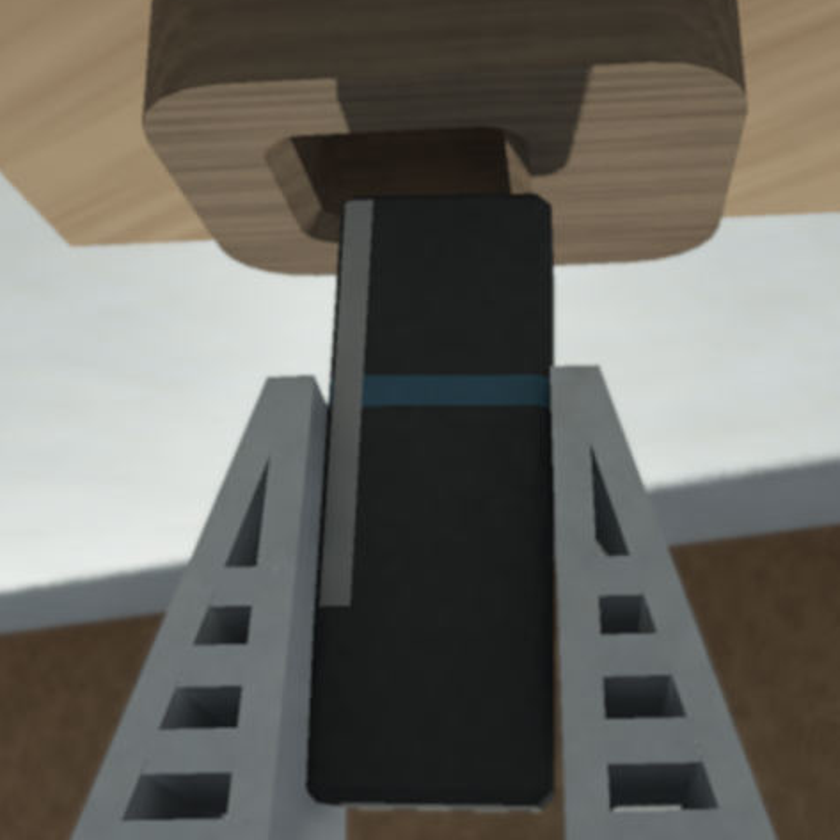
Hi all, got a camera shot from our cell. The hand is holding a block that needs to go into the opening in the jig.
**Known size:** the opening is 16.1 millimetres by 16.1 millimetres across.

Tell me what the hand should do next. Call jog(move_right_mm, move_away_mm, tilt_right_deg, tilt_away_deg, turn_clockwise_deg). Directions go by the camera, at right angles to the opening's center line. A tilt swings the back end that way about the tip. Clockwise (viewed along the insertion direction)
jog(-3.6, 0.8, 2, 2, 0)

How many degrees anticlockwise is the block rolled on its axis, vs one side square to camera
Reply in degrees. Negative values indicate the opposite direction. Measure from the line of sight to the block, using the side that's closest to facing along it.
6

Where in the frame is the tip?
(453, 235)

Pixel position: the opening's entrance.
(406, 190)

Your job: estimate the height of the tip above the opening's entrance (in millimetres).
4 mm

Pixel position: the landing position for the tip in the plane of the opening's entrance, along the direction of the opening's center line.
(453, 186)

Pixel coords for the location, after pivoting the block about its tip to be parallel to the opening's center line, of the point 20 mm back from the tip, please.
(456, 489)

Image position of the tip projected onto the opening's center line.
(406, 239)

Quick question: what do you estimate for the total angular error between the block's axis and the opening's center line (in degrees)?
3°
